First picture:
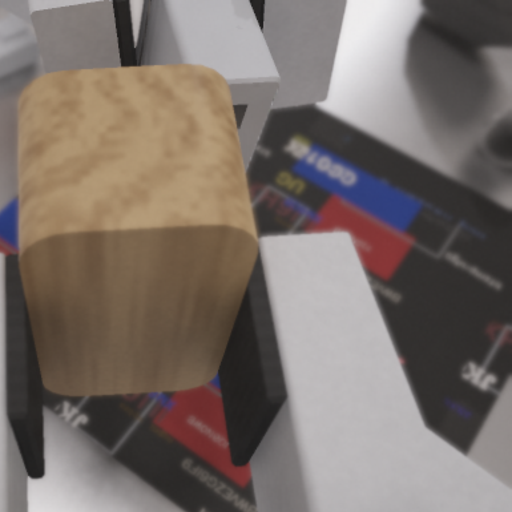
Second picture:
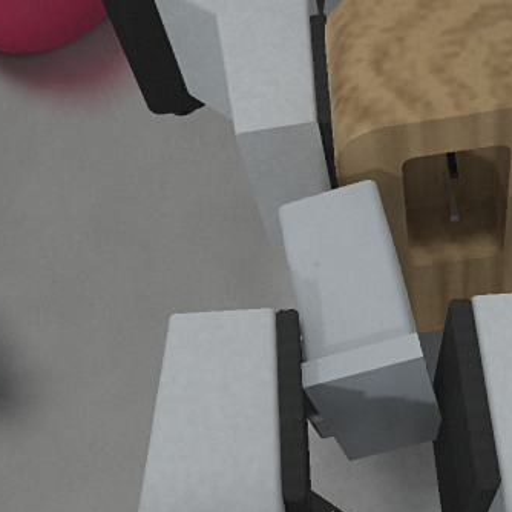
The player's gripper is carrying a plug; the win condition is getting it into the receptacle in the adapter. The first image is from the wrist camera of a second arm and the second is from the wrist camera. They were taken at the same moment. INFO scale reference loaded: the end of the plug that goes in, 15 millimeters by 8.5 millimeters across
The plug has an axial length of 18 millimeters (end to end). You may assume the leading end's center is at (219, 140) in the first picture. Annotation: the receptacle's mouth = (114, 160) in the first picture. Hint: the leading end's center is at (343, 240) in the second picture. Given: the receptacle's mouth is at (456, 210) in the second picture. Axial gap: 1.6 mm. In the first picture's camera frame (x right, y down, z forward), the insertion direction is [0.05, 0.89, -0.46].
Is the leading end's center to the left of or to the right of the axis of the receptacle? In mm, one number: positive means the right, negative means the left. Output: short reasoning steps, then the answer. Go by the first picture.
Leading end at (219, 140), receptacle at (114, 160)
Gap along the axis ≈ 1.6 mm
Pushed straight in, it lands at (221, 153)
Its miss has a component of 107.4 px to the right
Scale that way ≈ 10.48 px/mm
Offset = 107.4 / 10.48 = 10.2 mm
Answer: +10.2

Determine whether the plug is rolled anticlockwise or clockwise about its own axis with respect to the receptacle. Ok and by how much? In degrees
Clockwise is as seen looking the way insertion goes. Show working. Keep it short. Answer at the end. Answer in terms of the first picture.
Across its leading end, its midline runs from (177, 143) to (261, 137)
Matched to the receptacle, that would run from (176, 146) to (262, 134)
So it's rolled about 6° anticlockwise
Answer: anticlockwise, 6°

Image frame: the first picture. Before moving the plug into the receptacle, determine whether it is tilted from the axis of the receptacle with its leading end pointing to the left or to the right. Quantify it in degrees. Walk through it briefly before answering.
Leading end at (219, 140)
10 mm back along its center line: (196, 68)
If it were straight, that would be at (206, 65)
The difference has a component of 11.0 px to the left
At about 9.83 px/mm, that's 11.0 / 9.83 = 1.1 mm
Its rear end leans asin(1.1 / 10) = 6° that way, so its leading end points to the right
Answer: right, 6°

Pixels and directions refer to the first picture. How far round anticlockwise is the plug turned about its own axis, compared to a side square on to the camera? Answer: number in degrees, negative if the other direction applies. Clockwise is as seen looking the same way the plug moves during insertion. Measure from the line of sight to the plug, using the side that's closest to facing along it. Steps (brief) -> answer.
Across its leading end, its midline runs from (177, 143) to (261, 137)
Square to the camera, that would run from (178, 156) to (262, 124)
So it's rolled about 25° anticlockwise
Answer: +25

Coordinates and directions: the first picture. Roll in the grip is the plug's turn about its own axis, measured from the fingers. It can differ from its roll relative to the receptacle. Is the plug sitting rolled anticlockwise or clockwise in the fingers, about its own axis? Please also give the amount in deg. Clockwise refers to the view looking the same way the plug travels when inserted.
anticlockwise, 12°

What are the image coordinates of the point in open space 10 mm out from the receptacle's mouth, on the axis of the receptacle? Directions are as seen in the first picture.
(107, 83)

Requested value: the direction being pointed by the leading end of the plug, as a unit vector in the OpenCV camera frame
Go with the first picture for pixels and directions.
[0.16, 0.86, -0.48]

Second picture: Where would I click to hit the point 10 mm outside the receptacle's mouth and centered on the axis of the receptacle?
(471, 304)

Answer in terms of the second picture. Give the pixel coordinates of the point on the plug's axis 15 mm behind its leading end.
(375, 386)

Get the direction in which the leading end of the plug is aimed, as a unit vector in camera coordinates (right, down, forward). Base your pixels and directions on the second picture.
[-0.15, -0.87, 0.46]

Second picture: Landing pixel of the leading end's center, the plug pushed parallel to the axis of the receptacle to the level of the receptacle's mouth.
(342, 225)

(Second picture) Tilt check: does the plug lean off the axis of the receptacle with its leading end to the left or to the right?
left

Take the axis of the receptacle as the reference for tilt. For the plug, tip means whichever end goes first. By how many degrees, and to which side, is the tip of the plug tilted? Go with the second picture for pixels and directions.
6° to the left
